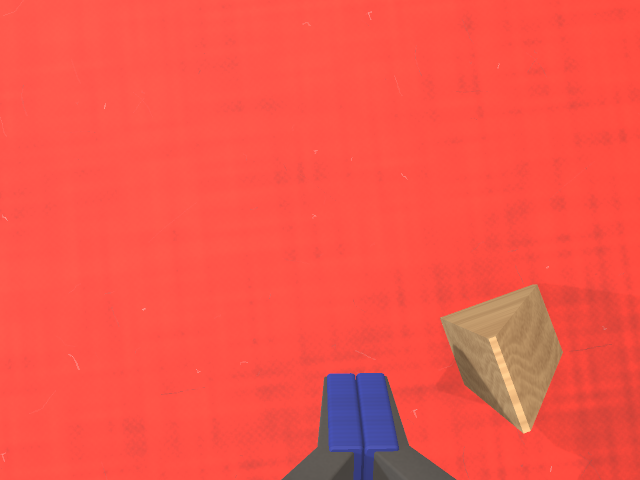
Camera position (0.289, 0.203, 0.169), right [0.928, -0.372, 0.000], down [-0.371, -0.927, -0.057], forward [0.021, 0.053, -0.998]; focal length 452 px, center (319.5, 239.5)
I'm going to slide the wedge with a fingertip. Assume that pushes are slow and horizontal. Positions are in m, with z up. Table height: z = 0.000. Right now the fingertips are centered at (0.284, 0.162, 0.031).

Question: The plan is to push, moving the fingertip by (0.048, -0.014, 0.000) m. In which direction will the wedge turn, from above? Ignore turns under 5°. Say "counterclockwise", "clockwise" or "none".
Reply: counterclockwise

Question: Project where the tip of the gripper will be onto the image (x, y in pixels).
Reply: (521, 380)

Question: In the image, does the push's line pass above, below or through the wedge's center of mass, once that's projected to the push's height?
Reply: Below it
